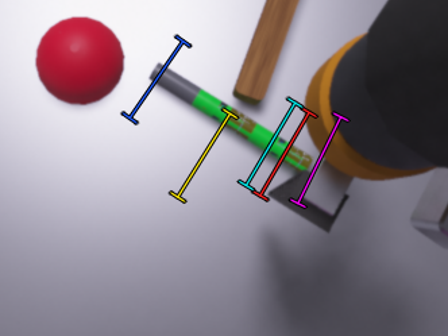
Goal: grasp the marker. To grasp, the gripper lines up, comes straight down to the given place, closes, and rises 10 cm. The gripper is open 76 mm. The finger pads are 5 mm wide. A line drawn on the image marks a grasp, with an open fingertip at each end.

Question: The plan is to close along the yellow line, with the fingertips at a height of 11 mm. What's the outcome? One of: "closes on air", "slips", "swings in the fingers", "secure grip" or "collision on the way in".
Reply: collision on the way in
